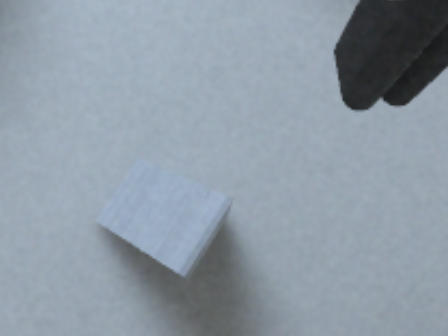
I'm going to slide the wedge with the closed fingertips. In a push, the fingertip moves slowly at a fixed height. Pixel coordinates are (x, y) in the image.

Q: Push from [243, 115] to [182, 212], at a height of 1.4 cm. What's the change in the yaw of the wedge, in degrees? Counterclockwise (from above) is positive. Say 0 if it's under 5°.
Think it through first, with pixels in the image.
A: In the image, it goes mostly down.
The center of mass is at [174, 222].
The push's line passes through the center of mass.
Pushing down, through the center of mass, slides it with almost no turn.
Answer: 0
